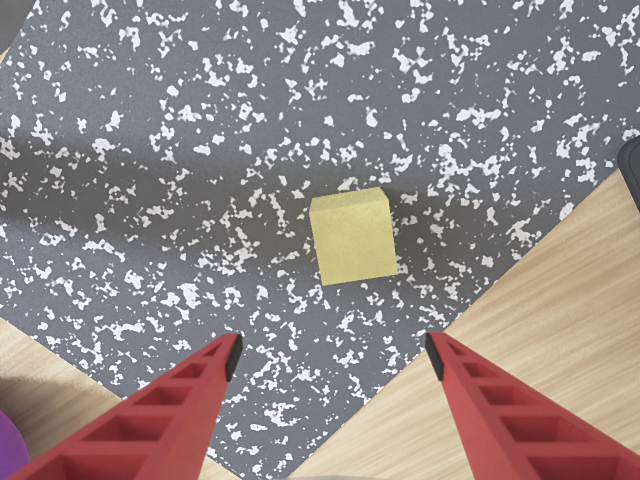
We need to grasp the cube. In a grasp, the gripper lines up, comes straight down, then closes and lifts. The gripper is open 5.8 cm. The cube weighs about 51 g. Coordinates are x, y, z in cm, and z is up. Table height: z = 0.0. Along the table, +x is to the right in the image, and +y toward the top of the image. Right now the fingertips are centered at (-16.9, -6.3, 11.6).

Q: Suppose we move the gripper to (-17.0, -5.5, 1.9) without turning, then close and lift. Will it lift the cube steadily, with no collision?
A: No

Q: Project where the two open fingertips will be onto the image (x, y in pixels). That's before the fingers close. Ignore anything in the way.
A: (275, 234) and (383, 233)

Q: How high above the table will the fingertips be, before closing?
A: 1.9 cm

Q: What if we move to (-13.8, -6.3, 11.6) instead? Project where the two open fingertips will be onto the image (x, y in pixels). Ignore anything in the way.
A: (337, 342) and (521, 341)

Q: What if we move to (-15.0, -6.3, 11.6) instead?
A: (301, 341) and (485, 340)
